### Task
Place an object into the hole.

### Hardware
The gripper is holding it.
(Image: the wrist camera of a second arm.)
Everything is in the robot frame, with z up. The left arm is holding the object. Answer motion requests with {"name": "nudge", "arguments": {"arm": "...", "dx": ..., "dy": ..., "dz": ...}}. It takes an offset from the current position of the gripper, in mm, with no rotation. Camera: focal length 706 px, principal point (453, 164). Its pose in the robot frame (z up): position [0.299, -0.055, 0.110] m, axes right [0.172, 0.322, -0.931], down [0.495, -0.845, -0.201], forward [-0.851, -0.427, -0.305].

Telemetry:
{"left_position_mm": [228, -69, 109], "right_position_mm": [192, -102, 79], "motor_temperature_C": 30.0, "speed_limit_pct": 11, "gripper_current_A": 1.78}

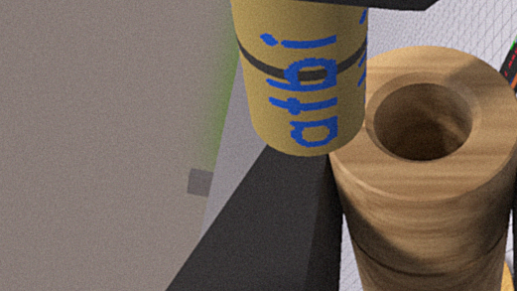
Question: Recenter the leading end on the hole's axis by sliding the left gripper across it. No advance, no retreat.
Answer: {"name": "nudge", "arguments": {"arm": "left", "dx": -5, "dy": 8, "dz": -13}}

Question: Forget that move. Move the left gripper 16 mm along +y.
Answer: {"name": "nudge", "arguments": {"arm": "left", "dx": 0, "dy": 16, "dz": 0}}
